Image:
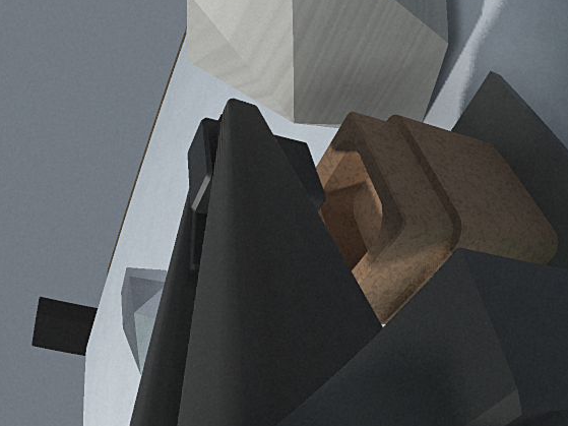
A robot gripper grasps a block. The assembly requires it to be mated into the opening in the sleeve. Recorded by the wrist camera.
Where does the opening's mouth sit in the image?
(342, 207)
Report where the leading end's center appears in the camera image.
(306, 186)
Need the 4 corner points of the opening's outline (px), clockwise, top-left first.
(346, 139), (382, 221), (336, 280), (310, 196)
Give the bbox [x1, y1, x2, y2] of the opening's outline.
[310, 139, 382, 280]
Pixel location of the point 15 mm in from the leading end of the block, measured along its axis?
(233, 170)
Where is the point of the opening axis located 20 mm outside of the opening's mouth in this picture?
(246, 188)
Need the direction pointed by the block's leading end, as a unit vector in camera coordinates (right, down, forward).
[0.92, 0.25, 0.30]
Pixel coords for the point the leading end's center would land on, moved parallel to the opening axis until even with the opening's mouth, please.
(340, 193)
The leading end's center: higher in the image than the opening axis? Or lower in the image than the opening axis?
higher
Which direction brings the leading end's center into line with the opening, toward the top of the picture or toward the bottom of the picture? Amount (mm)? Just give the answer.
2.6 mm down
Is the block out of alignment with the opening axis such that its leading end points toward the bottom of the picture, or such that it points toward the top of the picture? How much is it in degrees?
0°
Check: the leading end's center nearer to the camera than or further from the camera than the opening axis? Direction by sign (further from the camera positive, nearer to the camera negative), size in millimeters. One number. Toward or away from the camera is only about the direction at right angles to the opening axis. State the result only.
1.7
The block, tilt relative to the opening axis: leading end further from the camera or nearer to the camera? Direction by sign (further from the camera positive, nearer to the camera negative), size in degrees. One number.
0
